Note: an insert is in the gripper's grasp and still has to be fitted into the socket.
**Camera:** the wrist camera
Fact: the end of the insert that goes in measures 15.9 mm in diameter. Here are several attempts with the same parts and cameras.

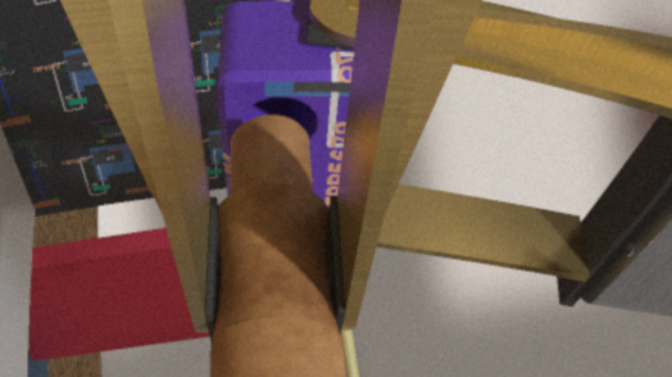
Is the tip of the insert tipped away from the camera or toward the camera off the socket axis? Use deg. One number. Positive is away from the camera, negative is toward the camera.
0.9
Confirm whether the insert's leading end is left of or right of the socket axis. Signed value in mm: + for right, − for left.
-2
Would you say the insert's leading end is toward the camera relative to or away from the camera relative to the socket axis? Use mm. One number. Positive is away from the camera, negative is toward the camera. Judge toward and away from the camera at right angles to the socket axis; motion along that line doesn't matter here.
-4
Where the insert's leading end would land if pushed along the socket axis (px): [269, 112]

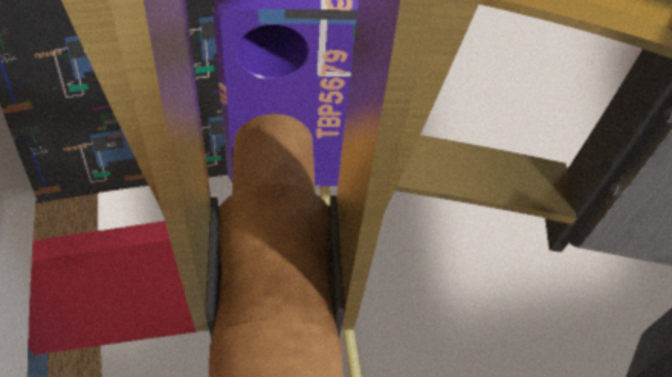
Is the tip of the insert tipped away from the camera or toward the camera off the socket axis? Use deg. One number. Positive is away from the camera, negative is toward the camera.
0.0
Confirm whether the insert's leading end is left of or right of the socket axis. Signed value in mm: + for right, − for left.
0
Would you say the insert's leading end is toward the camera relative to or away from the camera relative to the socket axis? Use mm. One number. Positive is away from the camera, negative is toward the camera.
0
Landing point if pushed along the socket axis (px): [272, 52]

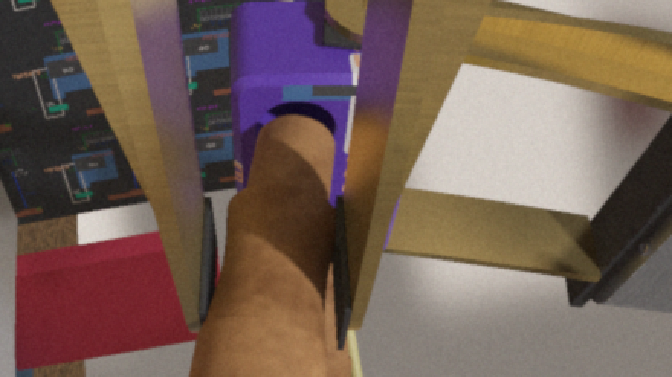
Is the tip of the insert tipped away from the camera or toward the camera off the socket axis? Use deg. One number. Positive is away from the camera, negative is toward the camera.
1.1
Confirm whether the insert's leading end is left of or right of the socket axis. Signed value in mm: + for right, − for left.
0
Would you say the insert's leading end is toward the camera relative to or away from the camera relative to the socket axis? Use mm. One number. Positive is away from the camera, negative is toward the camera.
0
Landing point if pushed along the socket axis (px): [295, 130]

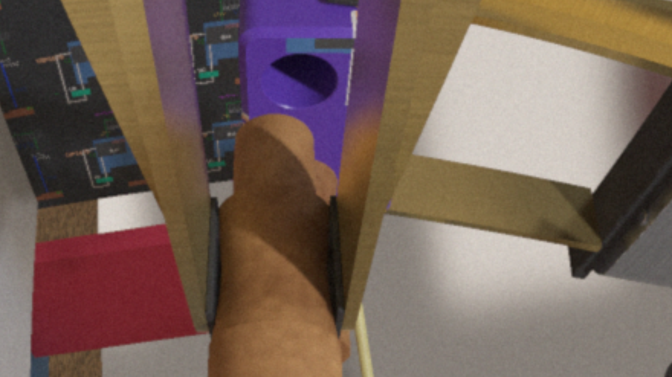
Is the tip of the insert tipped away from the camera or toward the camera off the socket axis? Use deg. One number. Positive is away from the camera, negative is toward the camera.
-0.2
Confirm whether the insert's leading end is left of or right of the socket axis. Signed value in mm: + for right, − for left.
-6
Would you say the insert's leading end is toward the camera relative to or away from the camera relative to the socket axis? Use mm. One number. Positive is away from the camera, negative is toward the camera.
1
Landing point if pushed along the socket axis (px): [273, 85]

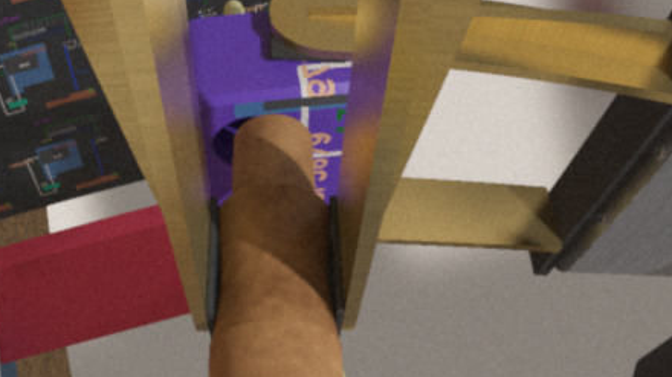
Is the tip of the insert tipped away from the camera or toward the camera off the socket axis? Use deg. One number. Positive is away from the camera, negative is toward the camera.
3.4
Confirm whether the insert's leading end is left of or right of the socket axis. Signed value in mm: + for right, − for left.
5
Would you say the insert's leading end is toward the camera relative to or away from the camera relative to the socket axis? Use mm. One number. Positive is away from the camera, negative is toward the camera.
-5
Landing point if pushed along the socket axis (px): [270, 125]

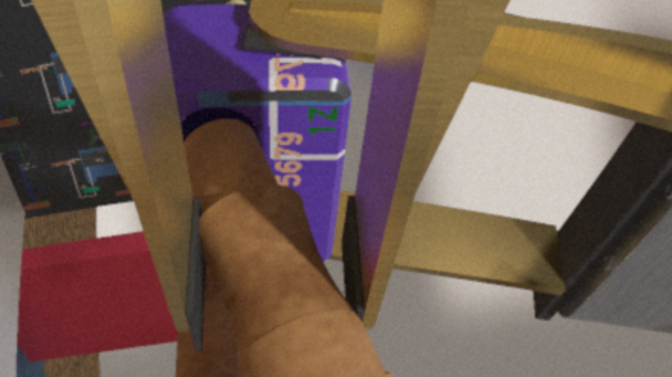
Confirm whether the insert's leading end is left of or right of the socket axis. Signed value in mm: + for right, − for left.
0
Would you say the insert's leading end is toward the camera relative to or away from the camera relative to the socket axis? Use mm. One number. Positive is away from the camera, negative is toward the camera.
0
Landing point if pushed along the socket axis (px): [217, 136]

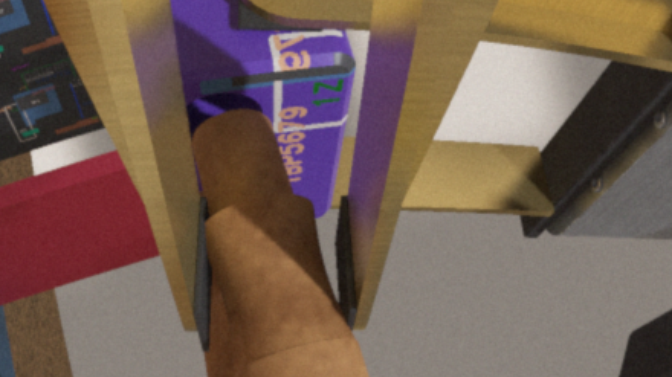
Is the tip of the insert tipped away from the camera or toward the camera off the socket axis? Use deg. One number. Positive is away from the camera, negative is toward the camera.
-2.8
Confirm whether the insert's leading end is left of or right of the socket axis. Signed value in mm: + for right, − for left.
2
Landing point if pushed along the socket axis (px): [228, 118]

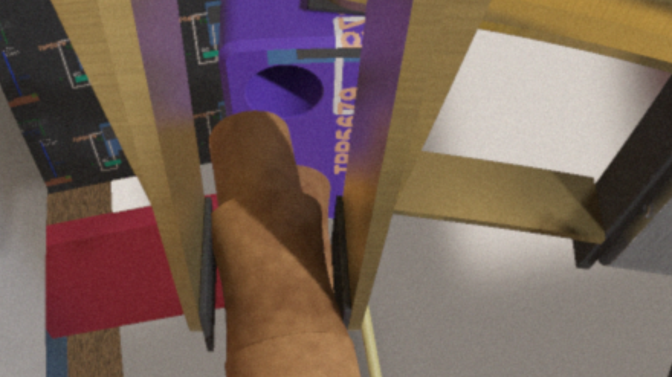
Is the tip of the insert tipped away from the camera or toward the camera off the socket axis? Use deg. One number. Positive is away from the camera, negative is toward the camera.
-3.6
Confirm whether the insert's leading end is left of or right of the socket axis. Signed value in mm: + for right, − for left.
-7
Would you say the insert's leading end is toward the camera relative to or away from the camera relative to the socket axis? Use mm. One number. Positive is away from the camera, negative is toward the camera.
-2
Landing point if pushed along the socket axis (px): [248, 88]
